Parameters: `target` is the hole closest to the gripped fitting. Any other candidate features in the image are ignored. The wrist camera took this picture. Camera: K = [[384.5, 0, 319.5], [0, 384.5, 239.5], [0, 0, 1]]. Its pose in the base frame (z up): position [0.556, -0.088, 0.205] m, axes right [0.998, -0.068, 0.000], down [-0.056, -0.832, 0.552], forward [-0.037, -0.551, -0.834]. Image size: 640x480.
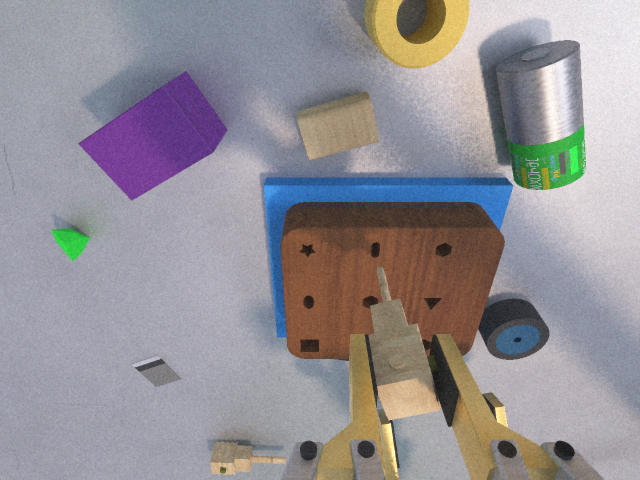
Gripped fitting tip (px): (381, 272)
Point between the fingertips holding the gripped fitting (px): (398, 350)
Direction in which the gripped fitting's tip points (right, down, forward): [0.00, -0.55, 0.83]
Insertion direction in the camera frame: [0.00, -0.55, 0.83]
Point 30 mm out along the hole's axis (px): (383, 287)
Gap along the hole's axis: 15.6 mm
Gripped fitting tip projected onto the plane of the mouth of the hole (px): (377, 254)
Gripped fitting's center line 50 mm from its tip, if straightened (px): (398, 352)
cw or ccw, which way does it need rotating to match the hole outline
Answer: cw
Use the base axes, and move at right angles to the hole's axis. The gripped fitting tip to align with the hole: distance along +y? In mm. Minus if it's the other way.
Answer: 3.0
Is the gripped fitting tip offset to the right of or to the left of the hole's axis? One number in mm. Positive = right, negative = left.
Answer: 0.4
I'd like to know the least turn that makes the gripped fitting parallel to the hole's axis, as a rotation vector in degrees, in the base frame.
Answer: [0, 0, 0]
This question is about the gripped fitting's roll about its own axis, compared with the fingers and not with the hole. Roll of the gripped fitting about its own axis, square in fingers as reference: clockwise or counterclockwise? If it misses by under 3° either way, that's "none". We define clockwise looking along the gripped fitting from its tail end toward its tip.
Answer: Counterclockwise
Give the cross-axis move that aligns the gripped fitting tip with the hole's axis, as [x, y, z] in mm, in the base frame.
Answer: [-1.0, 3.0, 0.0]
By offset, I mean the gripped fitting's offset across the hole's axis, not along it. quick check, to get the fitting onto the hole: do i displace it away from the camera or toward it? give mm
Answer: toward the camera, 3.1 mm
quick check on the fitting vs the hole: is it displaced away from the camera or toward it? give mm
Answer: away from the camera, 3.1 mm
